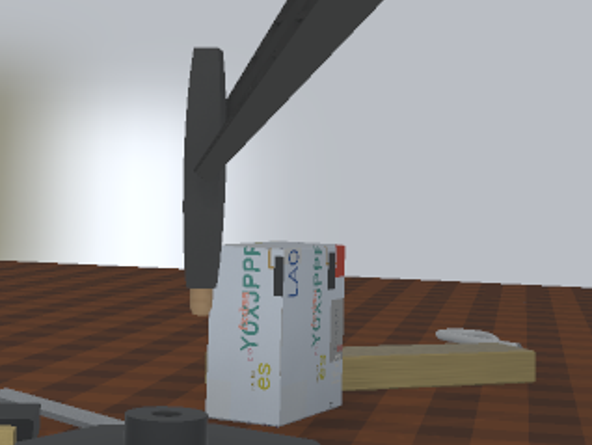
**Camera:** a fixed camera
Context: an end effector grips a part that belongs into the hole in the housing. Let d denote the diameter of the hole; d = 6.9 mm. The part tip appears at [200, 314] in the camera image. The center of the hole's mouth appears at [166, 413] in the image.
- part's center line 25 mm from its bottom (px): [203, 219]
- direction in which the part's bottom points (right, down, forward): [-0.02, 0.99, -0.13]
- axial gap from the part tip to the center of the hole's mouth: 20.2 mm
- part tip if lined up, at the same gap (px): [169, 327]
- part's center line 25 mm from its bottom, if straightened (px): [204, 219]

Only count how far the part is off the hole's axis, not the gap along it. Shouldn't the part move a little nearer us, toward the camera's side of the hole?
Yes

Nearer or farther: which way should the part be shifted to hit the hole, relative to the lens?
Nearer

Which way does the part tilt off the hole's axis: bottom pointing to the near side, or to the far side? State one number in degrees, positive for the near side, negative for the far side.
2

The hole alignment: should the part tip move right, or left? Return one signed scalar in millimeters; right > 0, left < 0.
-7.7

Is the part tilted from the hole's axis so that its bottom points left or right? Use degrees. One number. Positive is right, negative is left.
0
